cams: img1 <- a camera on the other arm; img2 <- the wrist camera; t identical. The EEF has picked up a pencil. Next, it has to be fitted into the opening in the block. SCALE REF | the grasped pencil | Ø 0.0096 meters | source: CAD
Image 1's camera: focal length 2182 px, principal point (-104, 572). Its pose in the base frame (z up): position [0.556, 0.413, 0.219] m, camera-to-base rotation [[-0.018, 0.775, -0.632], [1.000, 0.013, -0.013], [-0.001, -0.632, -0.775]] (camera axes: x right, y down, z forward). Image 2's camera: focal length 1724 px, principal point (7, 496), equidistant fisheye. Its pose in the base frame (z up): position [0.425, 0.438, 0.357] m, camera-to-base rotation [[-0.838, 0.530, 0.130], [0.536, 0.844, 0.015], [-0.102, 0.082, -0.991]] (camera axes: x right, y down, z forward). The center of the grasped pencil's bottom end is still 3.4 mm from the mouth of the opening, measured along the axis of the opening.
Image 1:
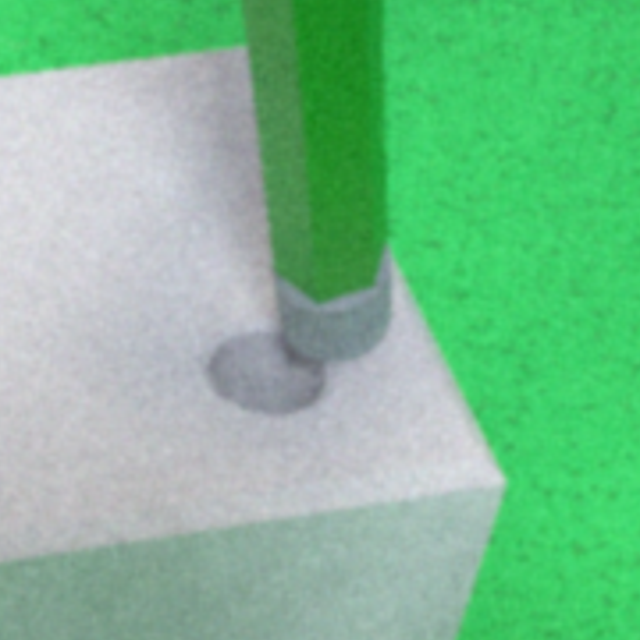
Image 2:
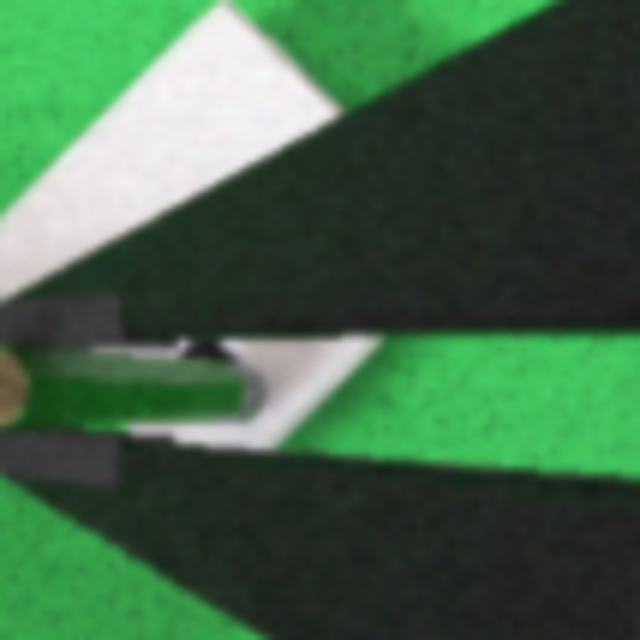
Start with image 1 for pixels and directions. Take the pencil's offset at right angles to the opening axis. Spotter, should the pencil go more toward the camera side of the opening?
Yes
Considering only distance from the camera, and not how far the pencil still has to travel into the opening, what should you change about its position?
Move it closer to the camera
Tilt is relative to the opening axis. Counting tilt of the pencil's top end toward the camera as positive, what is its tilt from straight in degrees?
19°
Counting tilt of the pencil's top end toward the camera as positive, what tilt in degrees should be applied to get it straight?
-19°
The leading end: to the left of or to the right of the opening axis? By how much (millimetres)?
4.7 mm right
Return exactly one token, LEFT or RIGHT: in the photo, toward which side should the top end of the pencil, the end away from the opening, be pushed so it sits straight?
RIGHT
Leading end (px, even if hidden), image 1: (335, 318)
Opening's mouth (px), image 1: (269, 365)
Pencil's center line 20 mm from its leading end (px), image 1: (326, 193)
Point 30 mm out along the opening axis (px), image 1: (321, 86)
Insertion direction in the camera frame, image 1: [0.00, 0.63, 0.78]
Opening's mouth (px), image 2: (208, 371)
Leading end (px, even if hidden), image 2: (240, 393)
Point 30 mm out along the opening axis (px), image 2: (211, 373)
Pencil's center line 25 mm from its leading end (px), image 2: (185, 392)
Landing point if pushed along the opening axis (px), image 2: (239, 393)
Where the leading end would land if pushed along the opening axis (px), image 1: (329, 346)
